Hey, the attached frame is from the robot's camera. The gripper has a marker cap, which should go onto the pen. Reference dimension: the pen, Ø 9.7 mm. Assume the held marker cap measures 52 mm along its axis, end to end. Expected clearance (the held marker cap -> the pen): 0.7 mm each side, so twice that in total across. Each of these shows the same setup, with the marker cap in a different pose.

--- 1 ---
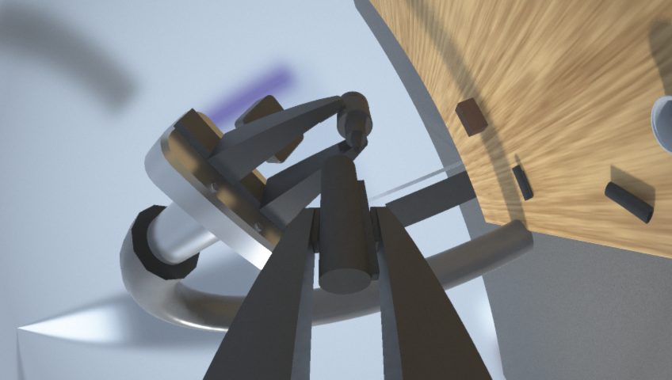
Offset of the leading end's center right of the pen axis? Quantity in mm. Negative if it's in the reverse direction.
-8
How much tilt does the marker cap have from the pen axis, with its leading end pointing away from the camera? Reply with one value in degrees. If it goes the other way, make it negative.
1
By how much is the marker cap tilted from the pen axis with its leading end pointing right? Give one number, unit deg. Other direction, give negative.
-2
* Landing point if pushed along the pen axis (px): x=338, y=166

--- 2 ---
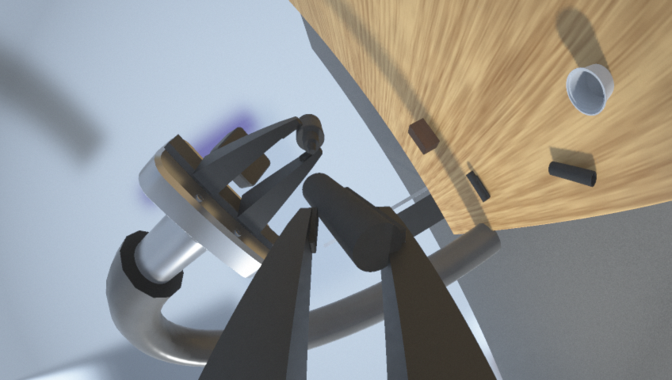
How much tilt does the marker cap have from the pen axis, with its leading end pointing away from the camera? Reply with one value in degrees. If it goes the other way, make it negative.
12
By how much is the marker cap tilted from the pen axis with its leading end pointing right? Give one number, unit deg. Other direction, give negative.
-14
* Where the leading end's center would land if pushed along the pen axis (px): x=313, y=159

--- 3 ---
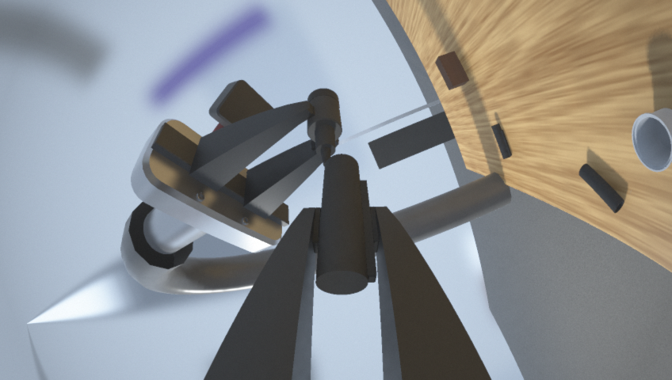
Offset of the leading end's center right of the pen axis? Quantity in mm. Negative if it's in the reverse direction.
6
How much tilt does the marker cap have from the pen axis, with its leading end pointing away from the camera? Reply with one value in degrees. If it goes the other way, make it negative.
15
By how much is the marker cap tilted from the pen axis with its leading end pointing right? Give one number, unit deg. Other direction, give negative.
4
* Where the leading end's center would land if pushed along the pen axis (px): x=340, y=160

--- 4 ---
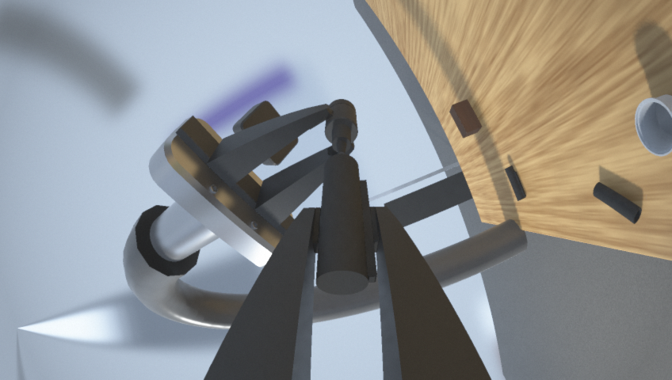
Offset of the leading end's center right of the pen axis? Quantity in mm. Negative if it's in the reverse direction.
0
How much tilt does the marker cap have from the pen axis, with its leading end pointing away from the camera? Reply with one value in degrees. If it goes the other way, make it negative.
0
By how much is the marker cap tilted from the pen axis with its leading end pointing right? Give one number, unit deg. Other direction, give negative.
0
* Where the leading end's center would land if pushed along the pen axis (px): x=341, y=155

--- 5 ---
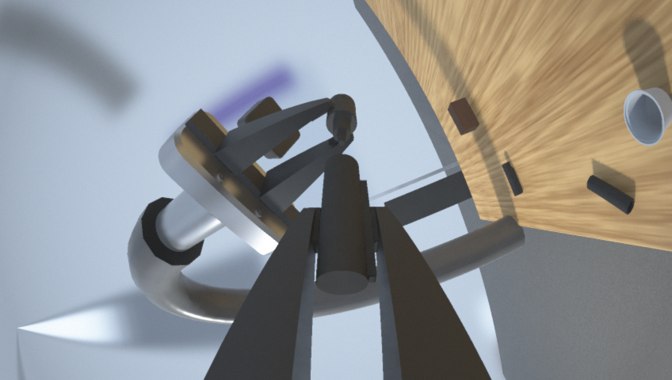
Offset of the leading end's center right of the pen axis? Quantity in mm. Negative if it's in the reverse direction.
0
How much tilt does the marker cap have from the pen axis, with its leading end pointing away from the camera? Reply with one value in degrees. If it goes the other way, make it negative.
0
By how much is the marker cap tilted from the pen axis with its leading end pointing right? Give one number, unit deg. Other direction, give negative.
0
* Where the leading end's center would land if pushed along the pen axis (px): x=341, y=143

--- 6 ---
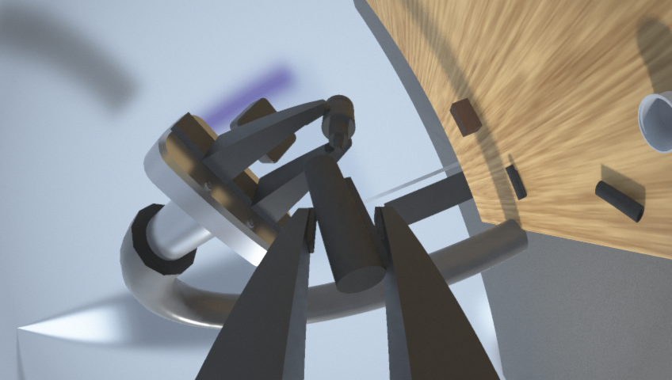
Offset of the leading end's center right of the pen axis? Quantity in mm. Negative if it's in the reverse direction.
-7
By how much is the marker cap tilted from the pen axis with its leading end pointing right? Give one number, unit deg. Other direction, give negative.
-15
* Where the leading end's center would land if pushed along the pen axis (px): x=322, y=157

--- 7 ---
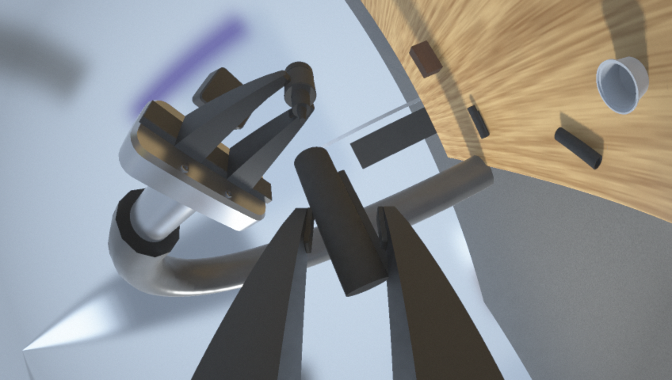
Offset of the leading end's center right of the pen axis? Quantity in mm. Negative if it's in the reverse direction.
2
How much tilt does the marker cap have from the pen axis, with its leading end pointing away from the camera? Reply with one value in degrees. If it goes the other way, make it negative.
-3
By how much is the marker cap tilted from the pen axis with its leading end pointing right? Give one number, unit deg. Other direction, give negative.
-13
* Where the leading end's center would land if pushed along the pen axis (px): x=306, y=119

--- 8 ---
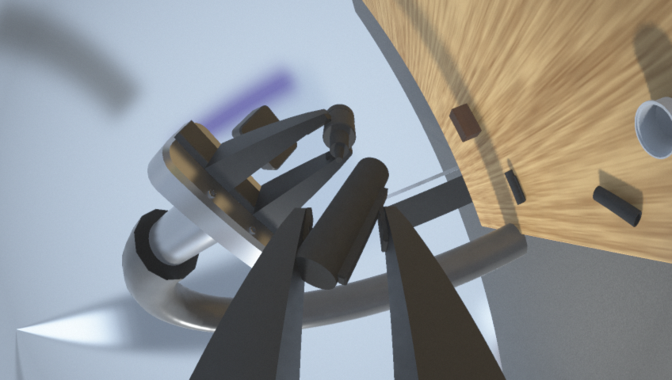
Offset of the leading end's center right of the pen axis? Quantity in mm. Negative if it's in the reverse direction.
14
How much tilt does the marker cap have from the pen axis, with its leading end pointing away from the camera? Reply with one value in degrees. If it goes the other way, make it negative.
3
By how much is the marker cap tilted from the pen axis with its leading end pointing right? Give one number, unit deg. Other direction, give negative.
23
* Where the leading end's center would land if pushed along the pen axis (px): x=370, y=159
